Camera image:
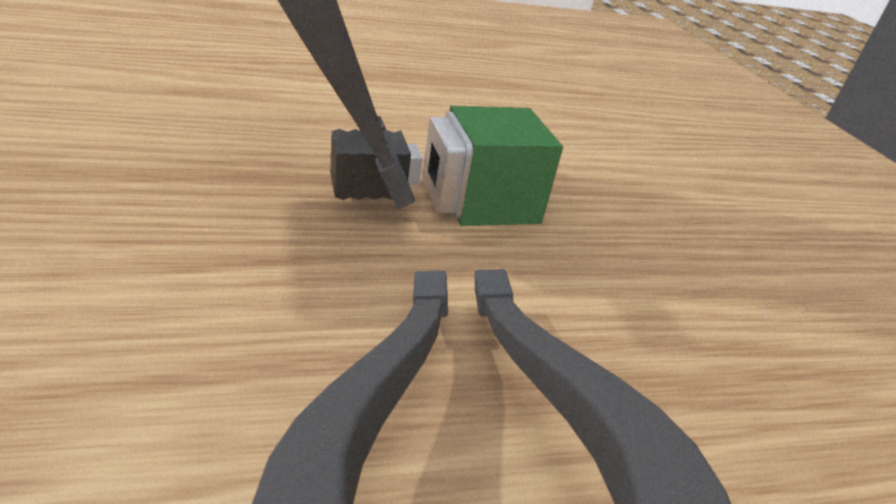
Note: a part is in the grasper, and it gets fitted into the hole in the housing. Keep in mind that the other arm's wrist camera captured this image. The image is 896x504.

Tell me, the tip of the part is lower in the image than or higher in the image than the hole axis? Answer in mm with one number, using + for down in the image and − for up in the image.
0
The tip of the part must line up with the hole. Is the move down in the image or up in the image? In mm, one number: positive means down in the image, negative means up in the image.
0
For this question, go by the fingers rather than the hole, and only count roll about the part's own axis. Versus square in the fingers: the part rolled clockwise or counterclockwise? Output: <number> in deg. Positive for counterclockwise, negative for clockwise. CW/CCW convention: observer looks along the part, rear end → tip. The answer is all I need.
0
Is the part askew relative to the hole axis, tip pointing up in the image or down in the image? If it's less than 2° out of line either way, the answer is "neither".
neither
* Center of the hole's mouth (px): (433, 164)
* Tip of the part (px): (418, 164)
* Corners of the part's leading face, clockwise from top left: (416, 145), (422, 158), (419, 183), (413, 169)
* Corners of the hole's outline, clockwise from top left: (431, 141), (439, 157), (435, 188), (427, 171)
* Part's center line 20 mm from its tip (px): (363, 164)
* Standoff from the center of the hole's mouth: 6 mm
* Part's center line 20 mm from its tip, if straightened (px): (363, 164)
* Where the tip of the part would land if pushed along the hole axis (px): (433, 164)
